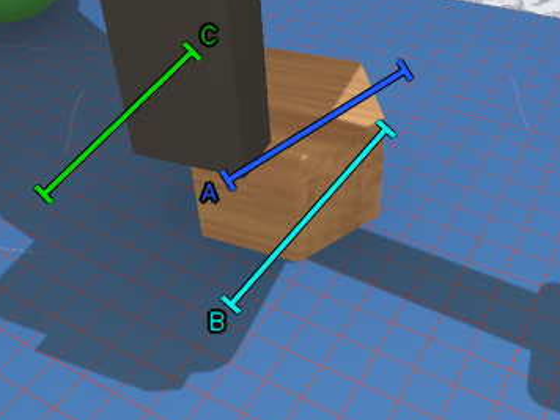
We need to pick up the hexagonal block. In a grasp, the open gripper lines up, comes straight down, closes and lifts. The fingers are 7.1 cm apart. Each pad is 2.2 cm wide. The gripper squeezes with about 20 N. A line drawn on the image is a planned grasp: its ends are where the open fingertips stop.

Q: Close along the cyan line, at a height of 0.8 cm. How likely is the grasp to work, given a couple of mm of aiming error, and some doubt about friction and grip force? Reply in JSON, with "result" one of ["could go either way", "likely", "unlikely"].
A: {"result": "likely"}
